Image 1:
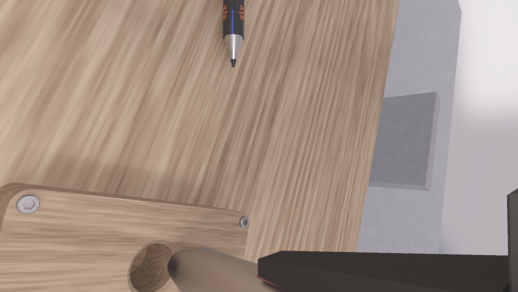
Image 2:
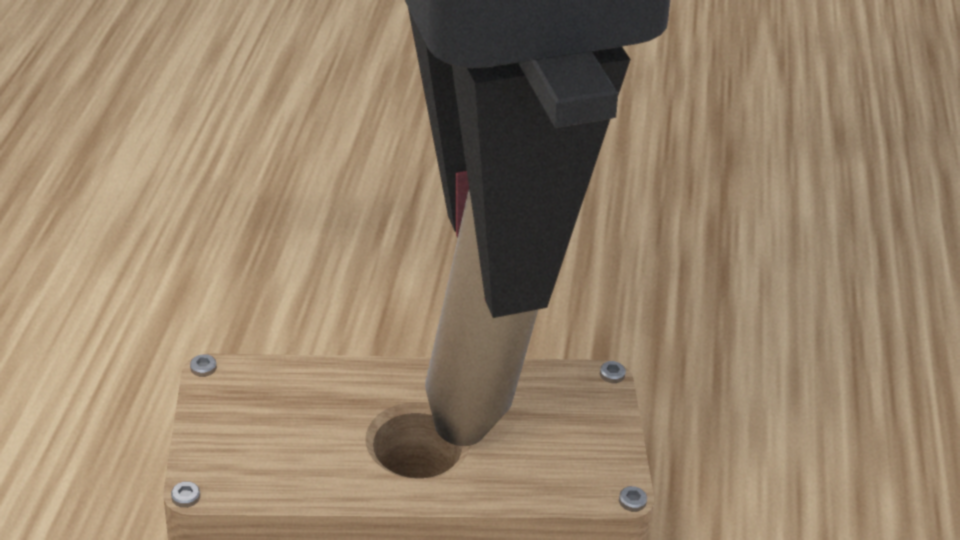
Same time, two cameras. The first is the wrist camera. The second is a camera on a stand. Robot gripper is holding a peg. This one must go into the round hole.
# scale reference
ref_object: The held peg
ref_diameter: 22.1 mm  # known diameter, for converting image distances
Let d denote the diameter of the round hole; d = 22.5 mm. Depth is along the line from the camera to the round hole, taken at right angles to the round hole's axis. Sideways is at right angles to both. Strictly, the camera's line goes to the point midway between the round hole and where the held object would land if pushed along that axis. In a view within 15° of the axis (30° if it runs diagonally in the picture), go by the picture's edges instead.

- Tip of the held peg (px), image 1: (178, 264)

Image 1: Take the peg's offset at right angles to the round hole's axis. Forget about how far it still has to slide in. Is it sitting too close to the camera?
No

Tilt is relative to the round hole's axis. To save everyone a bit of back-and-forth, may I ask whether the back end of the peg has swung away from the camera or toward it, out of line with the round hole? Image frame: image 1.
Away

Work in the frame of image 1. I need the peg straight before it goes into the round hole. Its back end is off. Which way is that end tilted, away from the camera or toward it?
Away from the camera.
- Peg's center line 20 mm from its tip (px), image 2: (474, 370)
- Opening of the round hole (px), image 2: (418, 439)
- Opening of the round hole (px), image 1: (155, 269)
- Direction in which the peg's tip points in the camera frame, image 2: [-0.18, 0.75, 0.64]

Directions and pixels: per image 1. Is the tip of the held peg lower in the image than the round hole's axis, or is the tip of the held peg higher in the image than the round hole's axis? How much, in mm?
6.1 mm higher
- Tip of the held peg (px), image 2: (460, 427)
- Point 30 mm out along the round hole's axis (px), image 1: (192, 288)
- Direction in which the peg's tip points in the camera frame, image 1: [-0.80, -0.02, 0.60]
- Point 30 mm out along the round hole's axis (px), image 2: (423, 352)
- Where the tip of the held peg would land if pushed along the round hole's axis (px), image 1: (175, 263)
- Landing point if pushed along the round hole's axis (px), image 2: (459, 433)

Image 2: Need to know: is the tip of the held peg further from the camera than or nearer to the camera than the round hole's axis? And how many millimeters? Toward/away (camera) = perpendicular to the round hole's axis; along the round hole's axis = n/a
3.1 mm further

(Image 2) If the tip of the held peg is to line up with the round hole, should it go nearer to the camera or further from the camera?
Nearer

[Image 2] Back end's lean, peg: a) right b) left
a

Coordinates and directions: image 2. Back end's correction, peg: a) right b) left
b
